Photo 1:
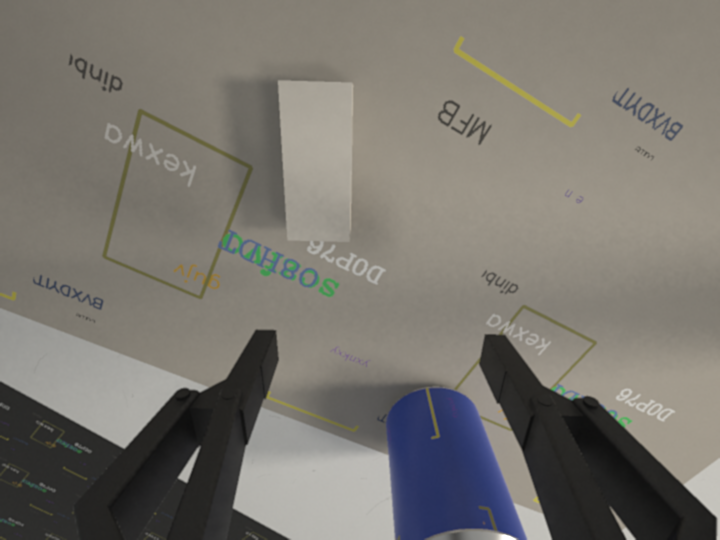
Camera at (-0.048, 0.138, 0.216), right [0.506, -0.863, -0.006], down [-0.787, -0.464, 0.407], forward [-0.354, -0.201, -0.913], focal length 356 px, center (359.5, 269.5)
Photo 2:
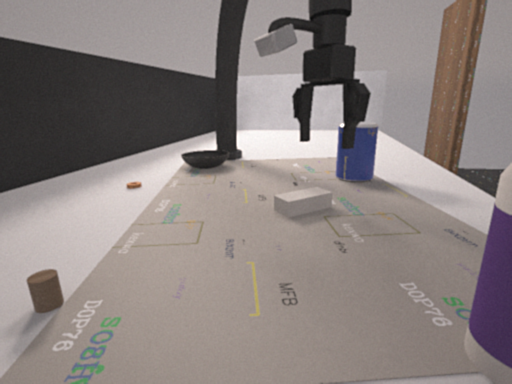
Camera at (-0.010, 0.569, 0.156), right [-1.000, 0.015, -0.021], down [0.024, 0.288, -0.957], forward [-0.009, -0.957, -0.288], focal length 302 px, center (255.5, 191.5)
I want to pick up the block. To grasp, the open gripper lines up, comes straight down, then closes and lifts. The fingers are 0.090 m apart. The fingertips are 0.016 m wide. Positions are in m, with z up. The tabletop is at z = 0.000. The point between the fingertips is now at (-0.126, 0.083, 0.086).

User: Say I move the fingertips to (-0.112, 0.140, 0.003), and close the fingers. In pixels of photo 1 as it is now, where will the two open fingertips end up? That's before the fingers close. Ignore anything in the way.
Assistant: (232, 207) and (380, 211)

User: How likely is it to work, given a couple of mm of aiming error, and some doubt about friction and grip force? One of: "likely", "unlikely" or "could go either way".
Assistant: likely
